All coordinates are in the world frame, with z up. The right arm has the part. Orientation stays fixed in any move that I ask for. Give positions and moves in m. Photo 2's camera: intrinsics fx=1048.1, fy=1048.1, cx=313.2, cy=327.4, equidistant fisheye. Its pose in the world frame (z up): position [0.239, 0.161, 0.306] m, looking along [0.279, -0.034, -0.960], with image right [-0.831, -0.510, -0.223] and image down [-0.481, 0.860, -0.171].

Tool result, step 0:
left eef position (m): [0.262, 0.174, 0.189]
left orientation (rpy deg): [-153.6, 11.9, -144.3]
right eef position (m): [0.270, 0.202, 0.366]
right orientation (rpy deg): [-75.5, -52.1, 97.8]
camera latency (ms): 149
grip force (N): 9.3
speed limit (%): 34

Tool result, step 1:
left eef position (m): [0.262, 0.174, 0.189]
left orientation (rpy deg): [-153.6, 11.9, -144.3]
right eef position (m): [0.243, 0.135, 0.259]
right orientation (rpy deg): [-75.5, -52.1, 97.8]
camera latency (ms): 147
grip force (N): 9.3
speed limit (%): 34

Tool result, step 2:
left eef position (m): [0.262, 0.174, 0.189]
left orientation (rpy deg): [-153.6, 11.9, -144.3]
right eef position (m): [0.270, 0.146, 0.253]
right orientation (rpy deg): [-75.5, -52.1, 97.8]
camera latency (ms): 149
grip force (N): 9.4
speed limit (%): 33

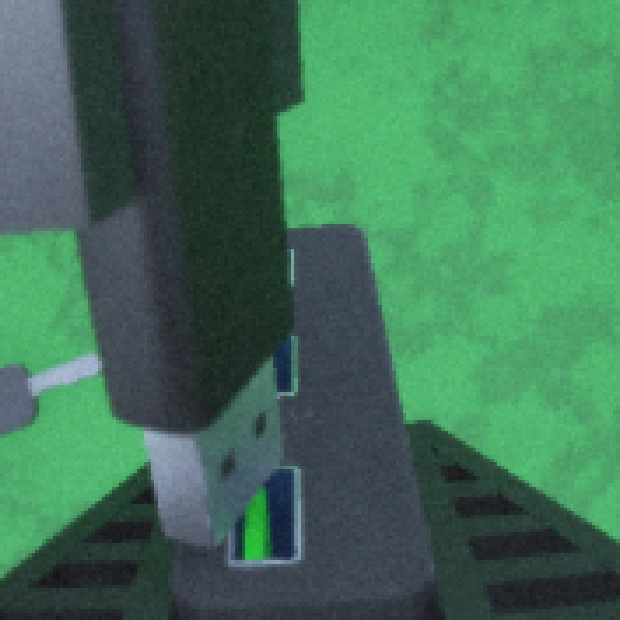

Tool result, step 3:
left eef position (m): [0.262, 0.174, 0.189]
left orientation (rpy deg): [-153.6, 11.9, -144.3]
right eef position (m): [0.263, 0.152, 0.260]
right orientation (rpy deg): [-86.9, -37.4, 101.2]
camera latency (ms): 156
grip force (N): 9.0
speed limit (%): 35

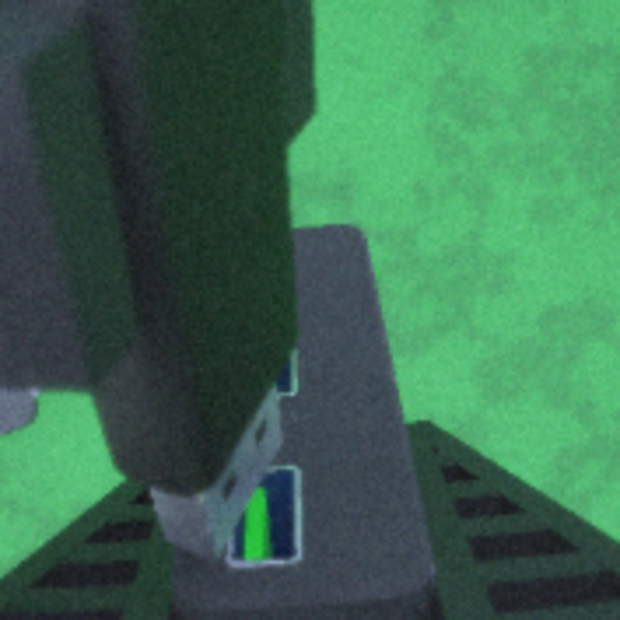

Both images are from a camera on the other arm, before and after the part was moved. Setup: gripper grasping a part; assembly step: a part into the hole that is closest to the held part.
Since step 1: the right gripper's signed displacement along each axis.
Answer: [0.020, 0.017, 0.001]

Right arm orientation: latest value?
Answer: [-86.9, -37.4, 101.2]
